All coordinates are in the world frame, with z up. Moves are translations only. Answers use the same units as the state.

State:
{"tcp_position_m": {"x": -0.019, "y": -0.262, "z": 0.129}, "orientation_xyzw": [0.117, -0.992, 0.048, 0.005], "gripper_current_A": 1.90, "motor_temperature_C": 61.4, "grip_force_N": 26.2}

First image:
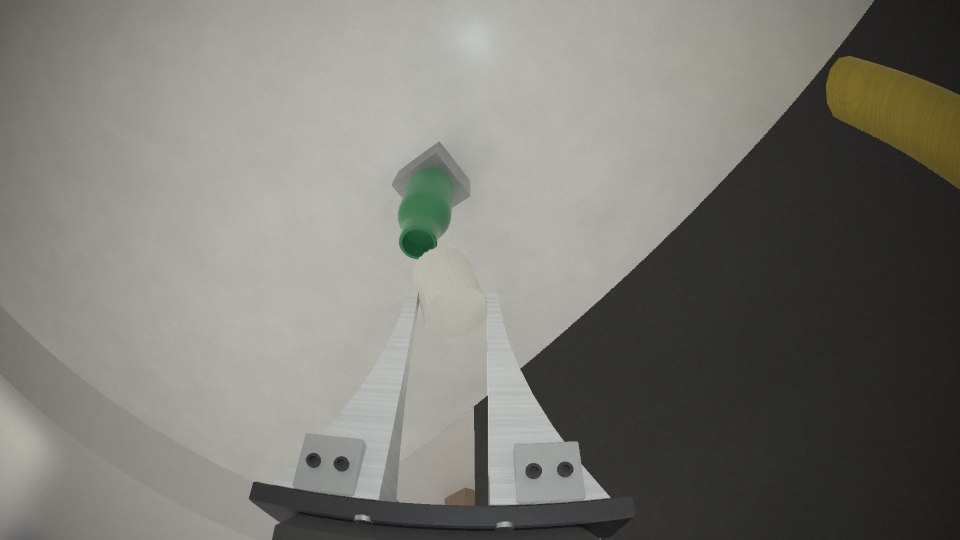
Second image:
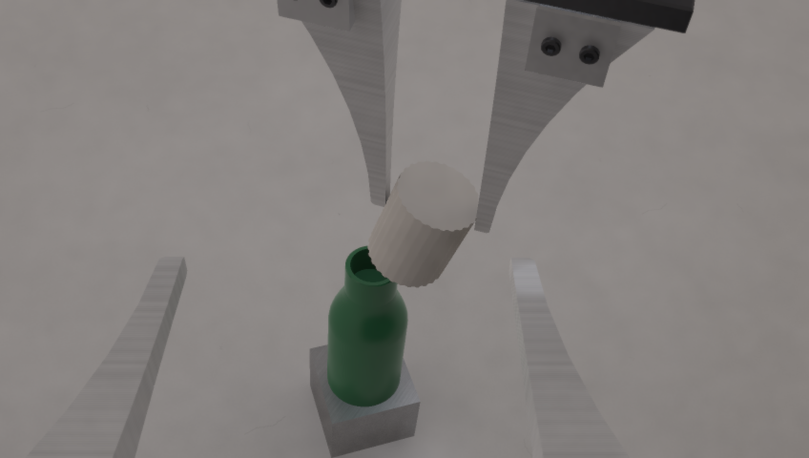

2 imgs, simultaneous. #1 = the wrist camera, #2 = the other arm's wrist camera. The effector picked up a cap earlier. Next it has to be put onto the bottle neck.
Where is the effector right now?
{"x": -0.019, "y": -0.262, "z": 0.129}
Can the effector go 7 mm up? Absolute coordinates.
{"x": -0.019, "y": -0.262, "z": 0.136}
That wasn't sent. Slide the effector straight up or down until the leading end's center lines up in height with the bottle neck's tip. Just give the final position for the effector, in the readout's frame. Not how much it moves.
{"x": -0.019, "y": -0.262, "z": 0.113}
